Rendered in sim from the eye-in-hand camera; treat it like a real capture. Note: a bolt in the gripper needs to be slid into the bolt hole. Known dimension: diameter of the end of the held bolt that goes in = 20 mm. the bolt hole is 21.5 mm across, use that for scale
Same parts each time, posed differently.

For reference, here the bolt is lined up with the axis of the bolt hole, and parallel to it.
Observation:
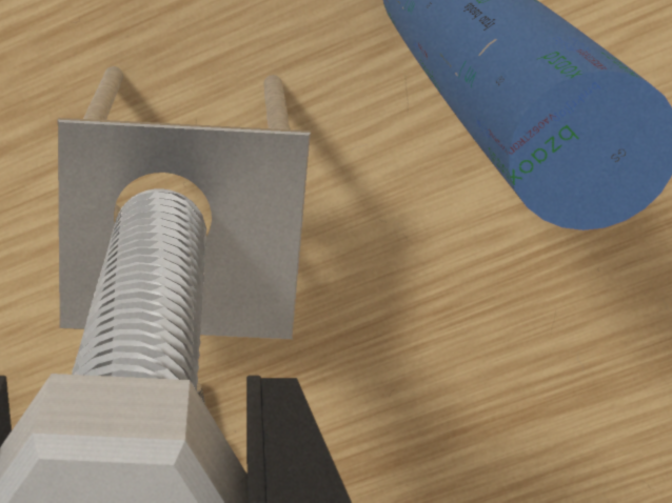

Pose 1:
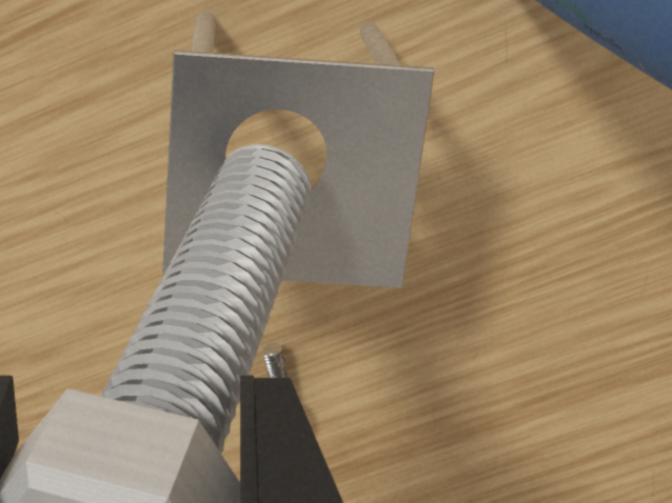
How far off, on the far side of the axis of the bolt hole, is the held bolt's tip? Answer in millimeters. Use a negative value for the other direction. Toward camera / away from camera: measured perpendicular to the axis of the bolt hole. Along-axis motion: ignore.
+3
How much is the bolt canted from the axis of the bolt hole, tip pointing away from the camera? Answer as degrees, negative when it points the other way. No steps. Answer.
-10
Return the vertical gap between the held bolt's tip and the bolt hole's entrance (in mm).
6

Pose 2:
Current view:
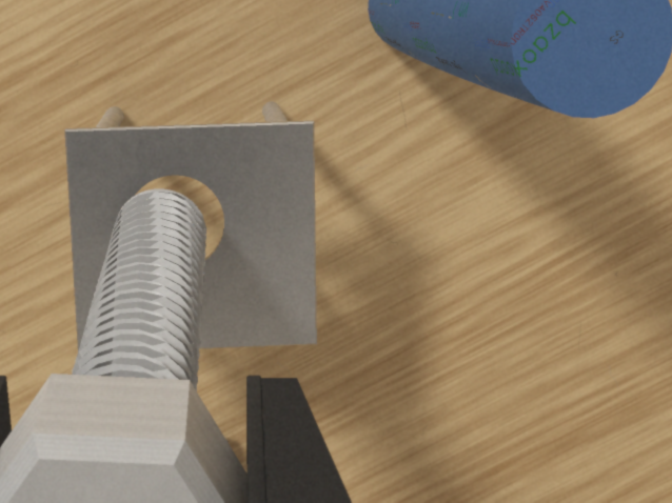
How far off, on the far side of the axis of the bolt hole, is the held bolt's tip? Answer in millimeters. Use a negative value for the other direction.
0
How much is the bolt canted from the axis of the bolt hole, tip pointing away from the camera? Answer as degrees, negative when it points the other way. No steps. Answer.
-10
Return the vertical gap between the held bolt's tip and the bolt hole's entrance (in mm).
4

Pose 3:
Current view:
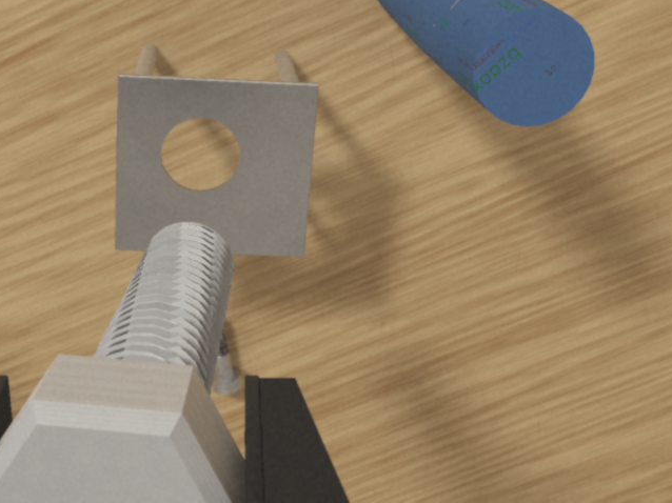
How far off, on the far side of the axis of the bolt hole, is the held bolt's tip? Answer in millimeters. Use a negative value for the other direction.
+5
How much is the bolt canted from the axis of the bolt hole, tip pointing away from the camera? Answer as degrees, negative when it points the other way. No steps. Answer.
+5
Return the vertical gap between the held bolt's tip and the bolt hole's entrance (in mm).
57

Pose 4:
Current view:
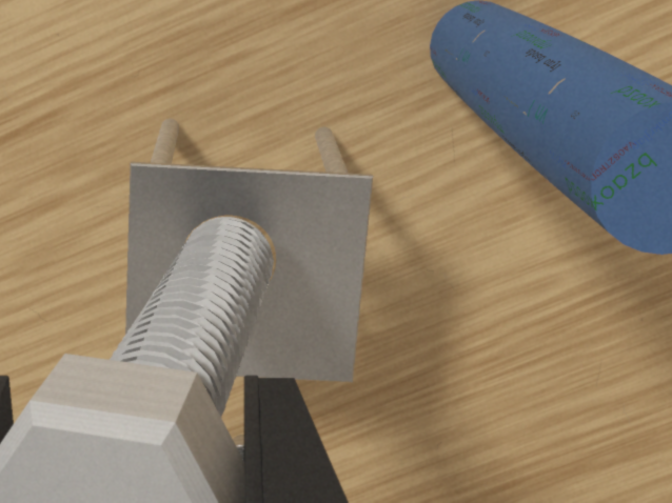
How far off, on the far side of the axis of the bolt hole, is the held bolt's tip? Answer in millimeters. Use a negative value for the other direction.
-4
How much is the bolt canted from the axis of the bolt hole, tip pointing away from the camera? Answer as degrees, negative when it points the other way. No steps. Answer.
+1
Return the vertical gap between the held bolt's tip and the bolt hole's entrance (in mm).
10

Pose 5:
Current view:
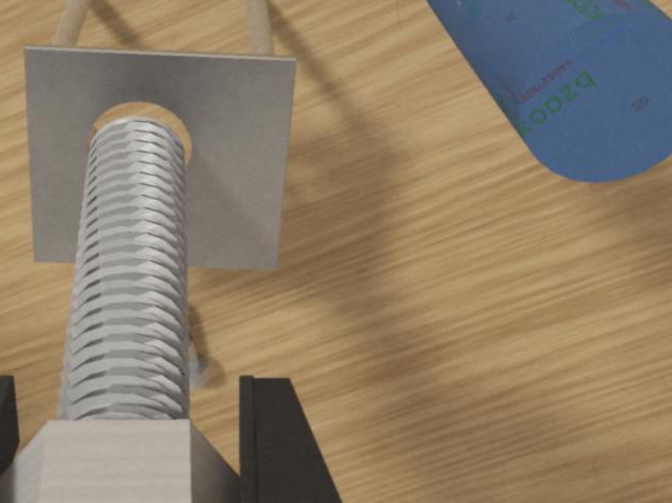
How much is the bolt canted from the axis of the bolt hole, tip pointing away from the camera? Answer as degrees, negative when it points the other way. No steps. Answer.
-9
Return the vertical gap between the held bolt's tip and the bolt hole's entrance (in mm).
2

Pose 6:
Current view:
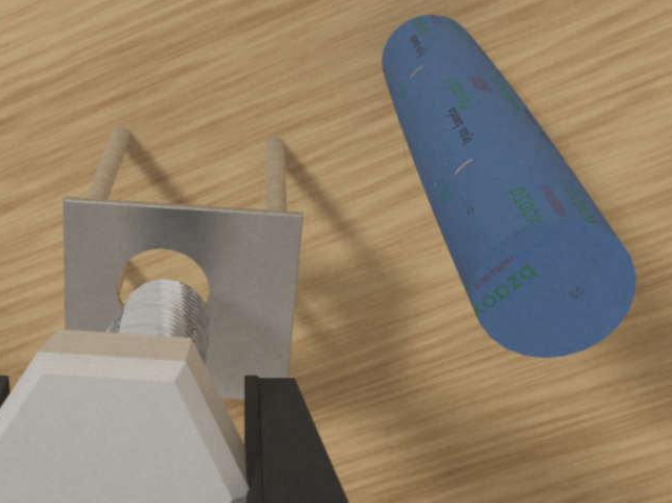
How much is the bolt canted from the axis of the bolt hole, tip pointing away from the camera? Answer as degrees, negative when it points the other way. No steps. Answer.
+21
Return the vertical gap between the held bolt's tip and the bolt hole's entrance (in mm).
13

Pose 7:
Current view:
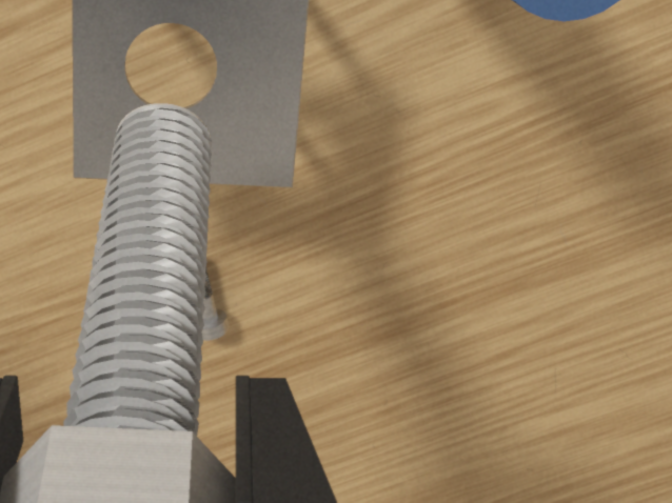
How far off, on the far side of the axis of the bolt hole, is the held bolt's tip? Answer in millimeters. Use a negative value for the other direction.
+5
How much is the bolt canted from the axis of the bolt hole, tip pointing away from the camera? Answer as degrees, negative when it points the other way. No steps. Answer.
-18
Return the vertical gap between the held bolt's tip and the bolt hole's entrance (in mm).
32
